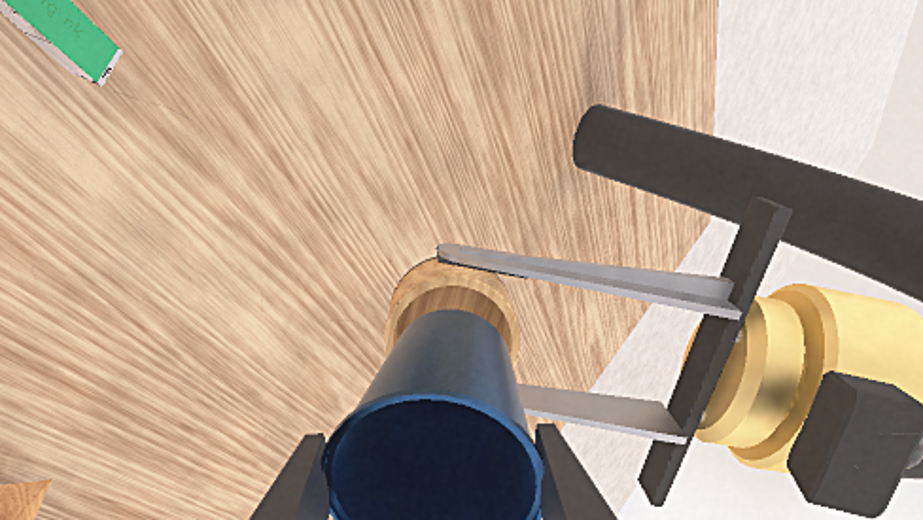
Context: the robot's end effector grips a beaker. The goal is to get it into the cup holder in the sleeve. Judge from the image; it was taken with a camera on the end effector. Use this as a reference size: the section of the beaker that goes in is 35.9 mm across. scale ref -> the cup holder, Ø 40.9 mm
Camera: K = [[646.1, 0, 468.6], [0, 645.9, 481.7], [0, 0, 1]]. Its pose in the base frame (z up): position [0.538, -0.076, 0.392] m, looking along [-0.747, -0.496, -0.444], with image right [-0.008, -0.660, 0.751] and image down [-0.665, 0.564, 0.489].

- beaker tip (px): x=452, y=363
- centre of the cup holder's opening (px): x=452, y=345
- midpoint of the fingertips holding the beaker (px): x=432, y=457
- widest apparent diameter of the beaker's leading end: 116 px
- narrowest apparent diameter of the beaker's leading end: 103 px
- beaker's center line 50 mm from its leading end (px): x=437, y=462
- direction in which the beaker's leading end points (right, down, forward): [0.05, -0.63, 0.77]
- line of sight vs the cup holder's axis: 21°
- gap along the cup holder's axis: 2.56 cm
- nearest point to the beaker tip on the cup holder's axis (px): x=454, y=375
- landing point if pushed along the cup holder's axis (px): x=450, y=334

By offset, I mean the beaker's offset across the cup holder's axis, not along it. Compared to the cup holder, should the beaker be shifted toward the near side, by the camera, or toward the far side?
Toward the far side, 3.9 mm.

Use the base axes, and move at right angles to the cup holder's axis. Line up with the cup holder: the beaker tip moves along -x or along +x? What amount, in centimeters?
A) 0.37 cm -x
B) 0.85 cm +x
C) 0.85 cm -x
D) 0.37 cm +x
A

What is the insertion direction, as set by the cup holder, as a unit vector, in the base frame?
[-0.26, -0.69, -0.67]

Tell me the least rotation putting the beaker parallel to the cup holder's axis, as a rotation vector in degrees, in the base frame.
[6, 3, -6]

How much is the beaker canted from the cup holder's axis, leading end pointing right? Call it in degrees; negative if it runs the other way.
6

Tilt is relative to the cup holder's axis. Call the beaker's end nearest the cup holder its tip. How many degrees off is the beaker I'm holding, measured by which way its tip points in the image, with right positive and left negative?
6°

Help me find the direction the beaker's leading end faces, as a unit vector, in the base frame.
[-0.16, -0.78, -0.61]

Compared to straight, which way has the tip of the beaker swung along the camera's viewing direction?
Toward the camera

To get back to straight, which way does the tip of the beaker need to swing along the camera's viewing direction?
Away from the camera
